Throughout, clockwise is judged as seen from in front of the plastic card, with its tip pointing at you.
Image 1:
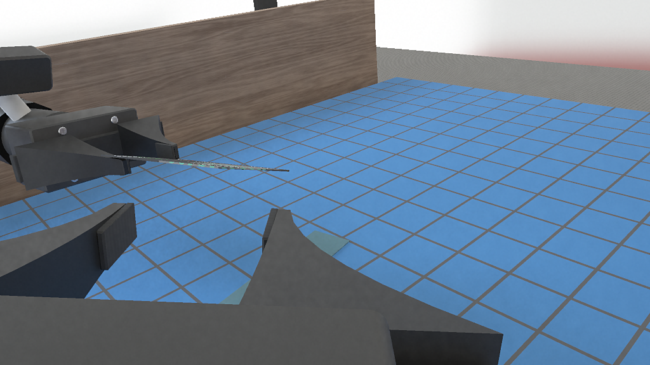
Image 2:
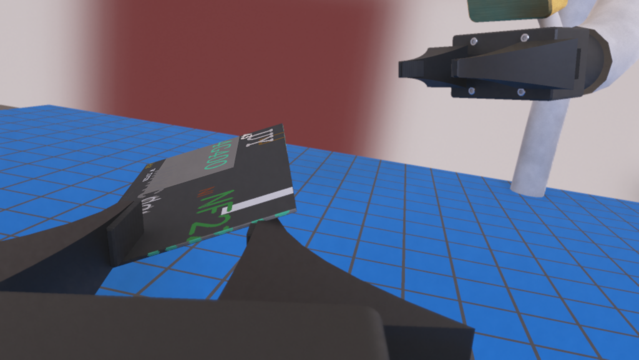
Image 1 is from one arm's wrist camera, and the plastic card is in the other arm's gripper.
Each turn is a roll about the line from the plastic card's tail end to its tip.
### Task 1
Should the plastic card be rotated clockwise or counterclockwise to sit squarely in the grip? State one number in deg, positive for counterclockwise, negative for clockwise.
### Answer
18
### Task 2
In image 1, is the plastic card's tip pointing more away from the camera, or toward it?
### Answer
Toward
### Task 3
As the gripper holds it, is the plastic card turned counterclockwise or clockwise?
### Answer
Clockwise
